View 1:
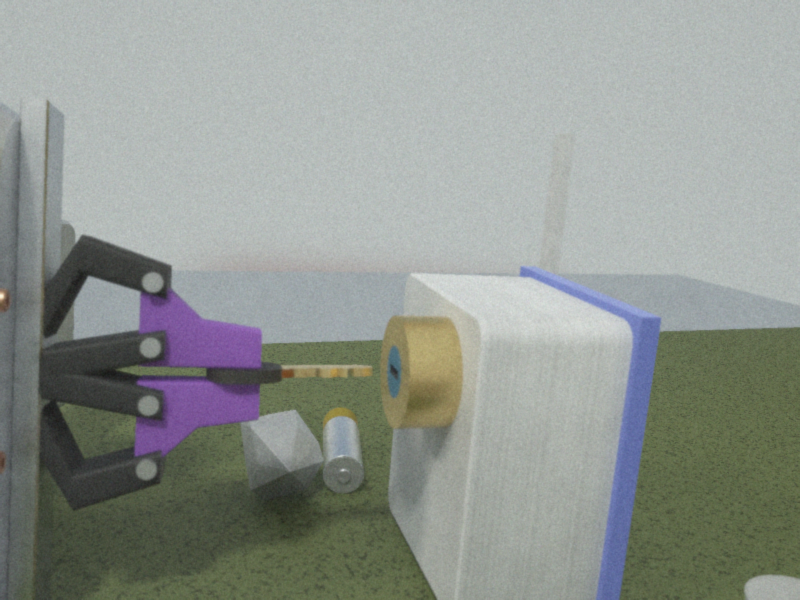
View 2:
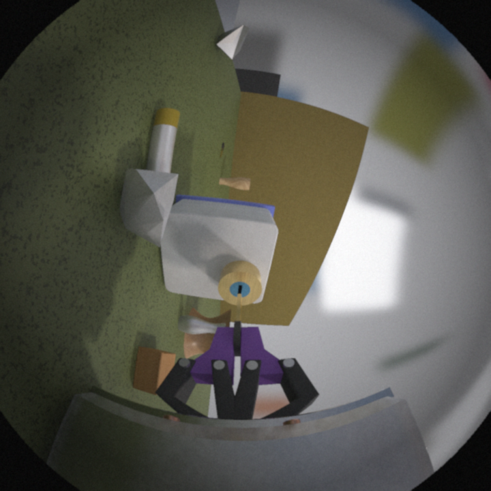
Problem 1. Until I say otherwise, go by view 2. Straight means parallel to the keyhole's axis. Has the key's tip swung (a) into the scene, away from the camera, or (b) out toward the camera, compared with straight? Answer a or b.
b

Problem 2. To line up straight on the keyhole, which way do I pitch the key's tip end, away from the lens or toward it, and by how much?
Away from the lens, 4°

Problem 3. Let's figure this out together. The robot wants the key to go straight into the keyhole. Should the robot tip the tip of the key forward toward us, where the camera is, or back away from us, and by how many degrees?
Back away from us, 4 degrees.

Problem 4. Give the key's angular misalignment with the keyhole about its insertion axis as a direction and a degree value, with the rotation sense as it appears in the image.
anticlockwise 9 deg

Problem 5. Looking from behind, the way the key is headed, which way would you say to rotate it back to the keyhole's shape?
Clockwise.

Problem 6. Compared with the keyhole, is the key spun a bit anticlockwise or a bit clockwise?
anticlockwise
